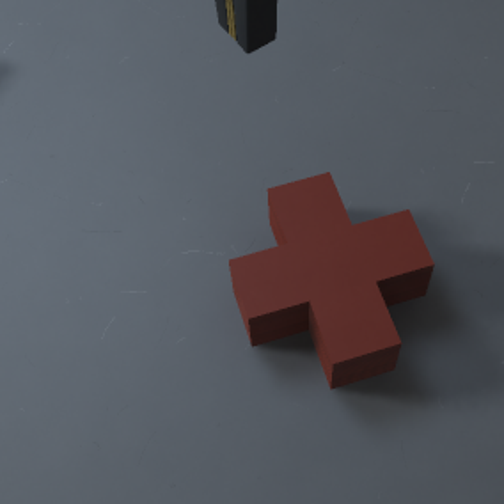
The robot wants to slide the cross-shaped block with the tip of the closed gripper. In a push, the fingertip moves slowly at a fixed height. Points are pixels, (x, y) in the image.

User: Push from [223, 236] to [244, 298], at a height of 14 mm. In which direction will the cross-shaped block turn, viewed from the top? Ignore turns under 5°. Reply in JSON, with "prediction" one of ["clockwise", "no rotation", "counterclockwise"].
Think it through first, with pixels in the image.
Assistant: In the image, it goes mostly down.
The center of mass is at [330, 278].
The push's line passes left of the center of mass.
Pushing down, left of the center of mass, turns it counterclockwise.
Answer: {"prediction": "counterclockwise"}
